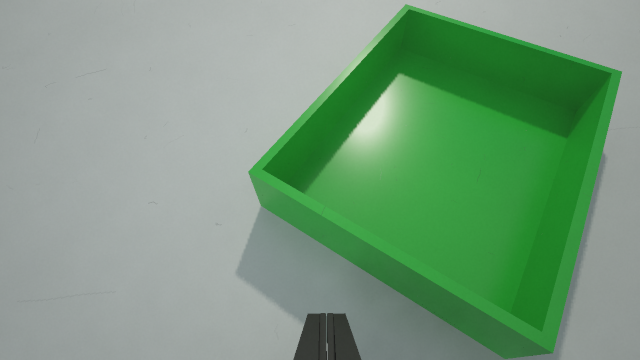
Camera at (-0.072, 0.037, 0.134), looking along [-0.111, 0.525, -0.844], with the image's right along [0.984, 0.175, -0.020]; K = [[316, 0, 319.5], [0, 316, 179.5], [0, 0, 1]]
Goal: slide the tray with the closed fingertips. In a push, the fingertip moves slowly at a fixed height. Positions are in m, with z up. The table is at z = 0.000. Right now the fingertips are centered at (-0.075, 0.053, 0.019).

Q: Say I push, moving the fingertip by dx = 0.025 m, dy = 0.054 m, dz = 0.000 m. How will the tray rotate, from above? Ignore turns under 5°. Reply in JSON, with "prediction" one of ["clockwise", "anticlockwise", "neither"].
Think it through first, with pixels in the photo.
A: The push goes from (326, 325) to (407, 198).
In the photo, it goes mostly up.
The center of mass is at (439, 145). Projected to the push's height, it's at (445, 132).
The push's line passes through the center of mass.
Pushing up, through the center of mass, slides it with almost no turn.
Answer: {"prediction": "neither"}

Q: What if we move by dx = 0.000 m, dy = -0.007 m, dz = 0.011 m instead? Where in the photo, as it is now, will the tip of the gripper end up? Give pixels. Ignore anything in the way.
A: (322, 347)

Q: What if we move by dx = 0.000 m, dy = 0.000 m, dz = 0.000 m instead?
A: (326, 325)
